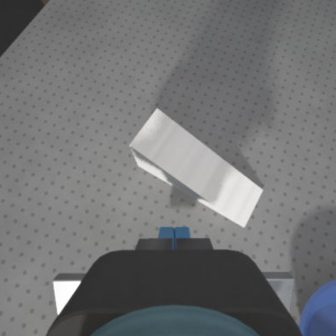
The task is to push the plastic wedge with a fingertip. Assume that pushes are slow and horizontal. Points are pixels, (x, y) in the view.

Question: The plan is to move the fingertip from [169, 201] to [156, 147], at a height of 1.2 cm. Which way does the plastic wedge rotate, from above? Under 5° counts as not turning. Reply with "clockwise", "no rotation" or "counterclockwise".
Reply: clockwise

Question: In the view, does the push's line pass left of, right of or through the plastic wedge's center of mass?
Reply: Left of it

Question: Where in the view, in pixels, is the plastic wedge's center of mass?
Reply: [185, 164]

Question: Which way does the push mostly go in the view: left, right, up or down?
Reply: up
